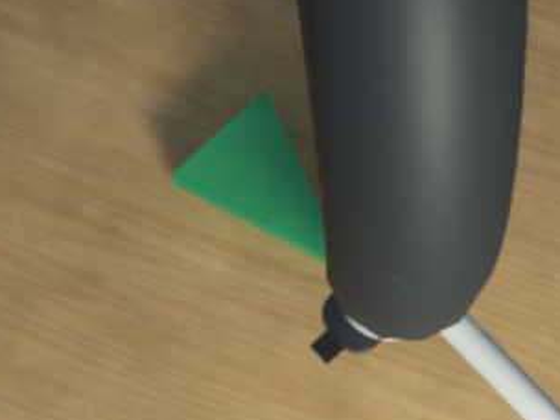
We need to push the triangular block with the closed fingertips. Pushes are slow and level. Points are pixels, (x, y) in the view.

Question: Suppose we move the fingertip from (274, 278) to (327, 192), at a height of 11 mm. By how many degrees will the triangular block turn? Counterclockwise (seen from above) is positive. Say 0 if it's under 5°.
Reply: 47
